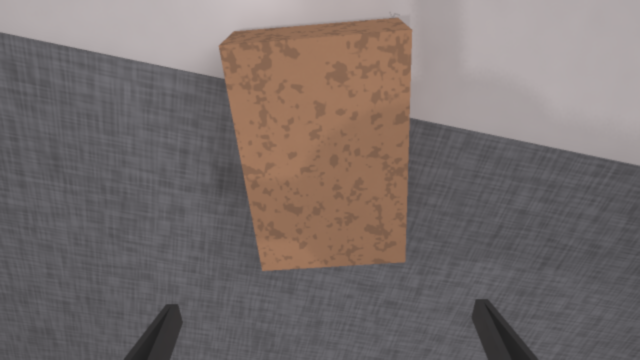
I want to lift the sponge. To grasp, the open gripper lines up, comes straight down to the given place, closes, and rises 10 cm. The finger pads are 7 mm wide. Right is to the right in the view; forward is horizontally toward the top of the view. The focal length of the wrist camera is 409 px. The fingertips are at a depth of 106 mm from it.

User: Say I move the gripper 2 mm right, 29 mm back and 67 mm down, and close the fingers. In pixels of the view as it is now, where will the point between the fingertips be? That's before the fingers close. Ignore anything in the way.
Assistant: (328, 239)

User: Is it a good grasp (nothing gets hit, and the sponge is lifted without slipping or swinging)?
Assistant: Yes.

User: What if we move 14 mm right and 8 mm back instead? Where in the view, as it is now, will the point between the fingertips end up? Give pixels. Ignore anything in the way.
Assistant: (379, 332)

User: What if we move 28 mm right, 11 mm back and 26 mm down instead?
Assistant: (411, 275)

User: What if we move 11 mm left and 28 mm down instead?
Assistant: (291, 243)
